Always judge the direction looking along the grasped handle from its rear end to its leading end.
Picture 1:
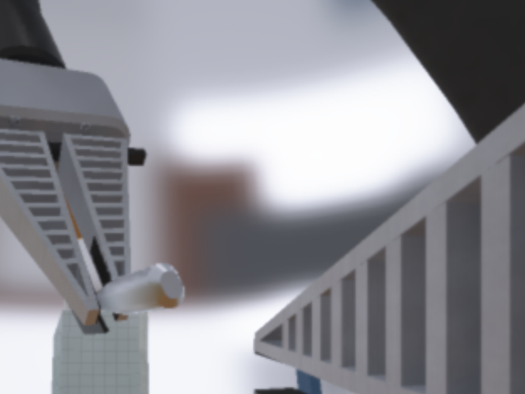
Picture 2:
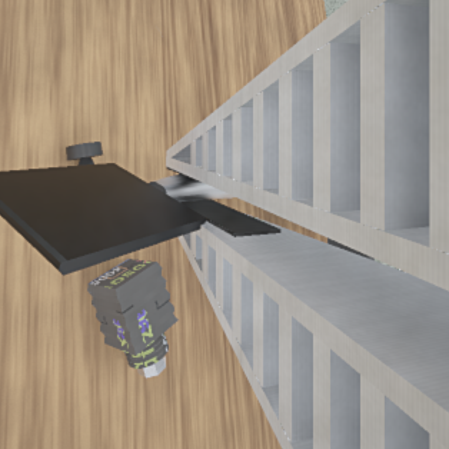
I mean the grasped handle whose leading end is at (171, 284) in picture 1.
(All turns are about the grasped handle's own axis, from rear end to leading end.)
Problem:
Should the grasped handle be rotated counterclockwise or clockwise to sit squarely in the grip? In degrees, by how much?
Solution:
Counterclockwise, 20 degrees
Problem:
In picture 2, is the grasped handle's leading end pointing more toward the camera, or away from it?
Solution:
Away
